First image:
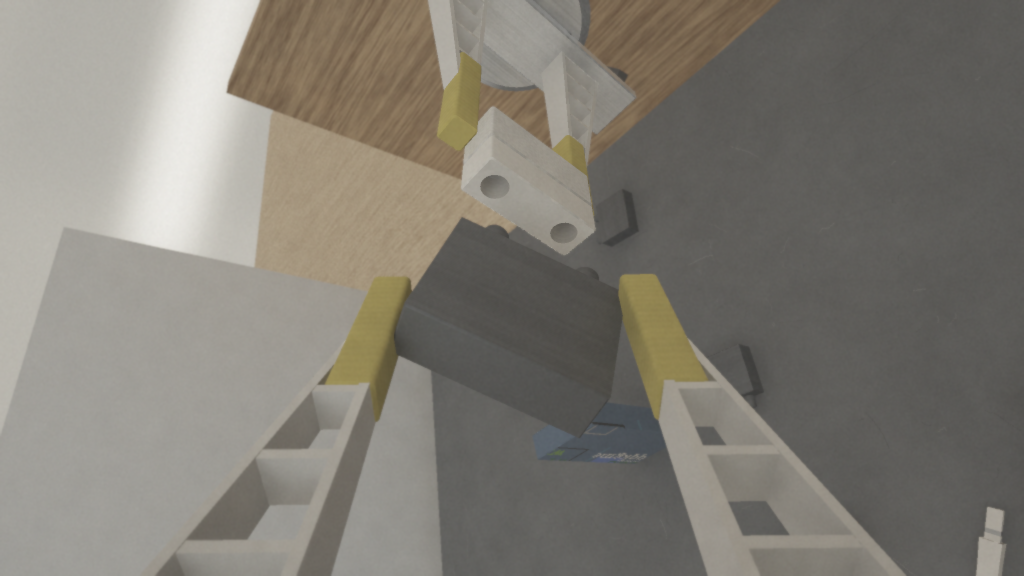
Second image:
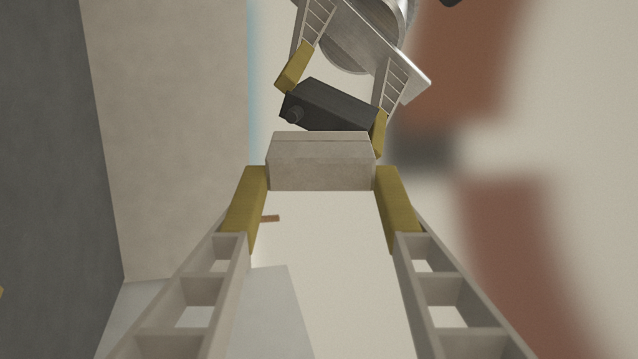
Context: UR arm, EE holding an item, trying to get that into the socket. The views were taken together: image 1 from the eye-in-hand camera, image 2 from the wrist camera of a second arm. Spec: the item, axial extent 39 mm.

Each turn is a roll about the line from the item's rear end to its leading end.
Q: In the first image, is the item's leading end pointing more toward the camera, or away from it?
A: away

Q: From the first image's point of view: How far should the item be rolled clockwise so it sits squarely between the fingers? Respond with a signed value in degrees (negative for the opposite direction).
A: -21.4

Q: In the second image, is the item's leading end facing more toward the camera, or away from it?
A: toward
